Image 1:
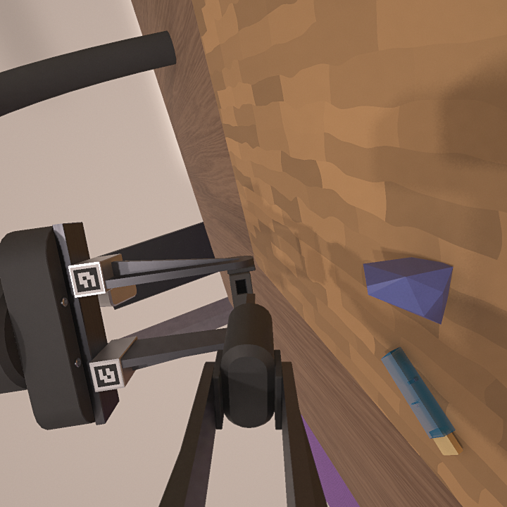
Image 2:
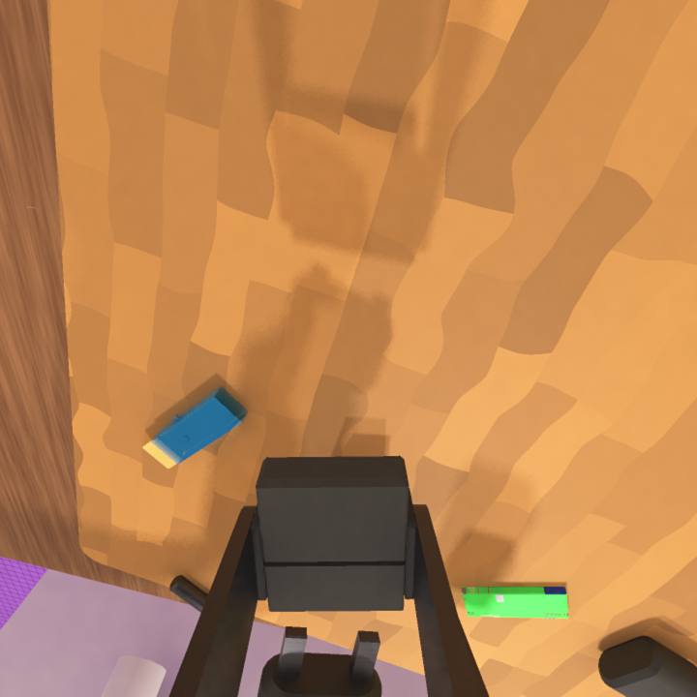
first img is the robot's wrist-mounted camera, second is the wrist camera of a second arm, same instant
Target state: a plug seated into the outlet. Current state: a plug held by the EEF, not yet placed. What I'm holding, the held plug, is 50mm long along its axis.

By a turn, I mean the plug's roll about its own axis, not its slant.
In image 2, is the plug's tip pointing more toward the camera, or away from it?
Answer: Toward
